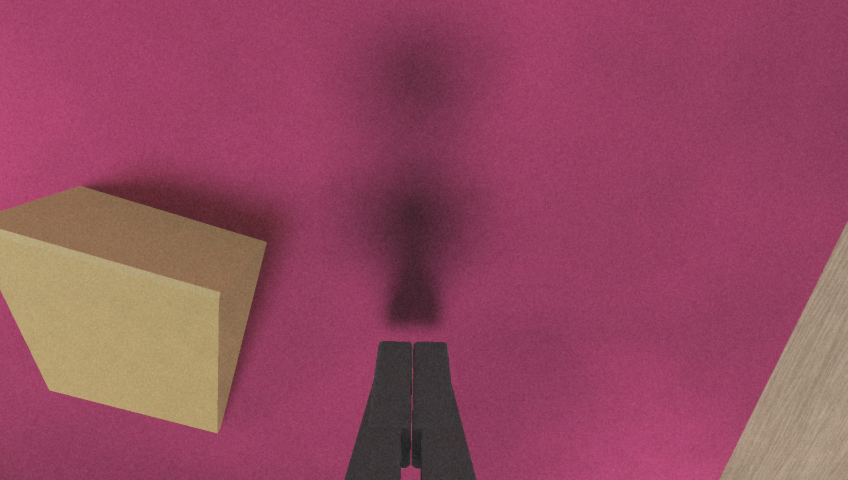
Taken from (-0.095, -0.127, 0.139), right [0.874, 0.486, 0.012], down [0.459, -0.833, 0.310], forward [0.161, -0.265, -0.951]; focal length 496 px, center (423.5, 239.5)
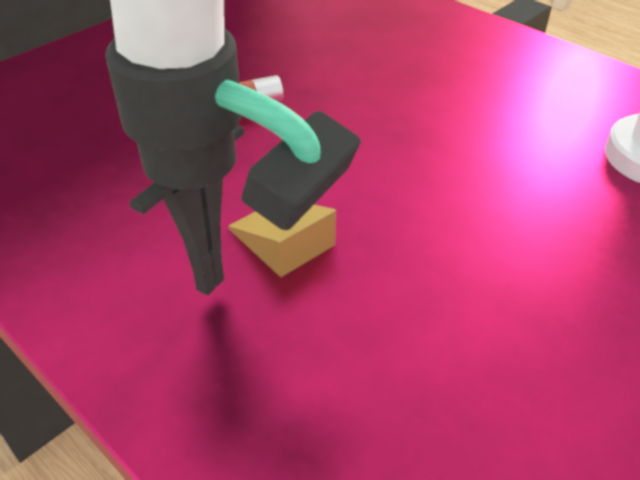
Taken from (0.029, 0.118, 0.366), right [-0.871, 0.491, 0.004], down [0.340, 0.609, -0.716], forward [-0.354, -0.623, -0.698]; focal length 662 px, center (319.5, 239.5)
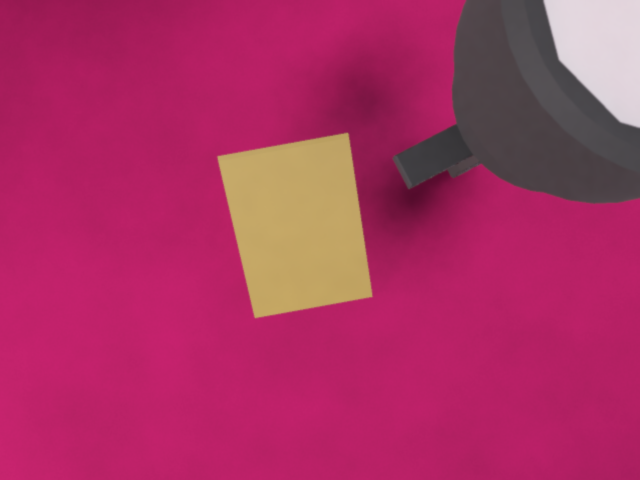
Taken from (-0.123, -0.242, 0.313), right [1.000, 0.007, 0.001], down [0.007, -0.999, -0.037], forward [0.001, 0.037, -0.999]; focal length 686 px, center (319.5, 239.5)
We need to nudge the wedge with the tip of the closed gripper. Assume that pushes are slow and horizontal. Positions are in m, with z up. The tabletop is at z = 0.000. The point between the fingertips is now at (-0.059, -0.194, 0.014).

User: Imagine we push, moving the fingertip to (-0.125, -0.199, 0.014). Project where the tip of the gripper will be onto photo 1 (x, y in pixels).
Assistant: (191, 270)

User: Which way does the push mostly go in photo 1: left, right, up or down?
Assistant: left

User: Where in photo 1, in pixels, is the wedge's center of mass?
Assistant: (139, 307)

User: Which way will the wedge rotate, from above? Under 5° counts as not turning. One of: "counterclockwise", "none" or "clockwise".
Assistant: counterclockwise

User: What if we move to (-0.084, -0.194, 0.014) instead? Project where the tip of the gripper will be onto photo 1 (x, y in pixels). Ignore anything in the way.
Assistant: (335, 321)
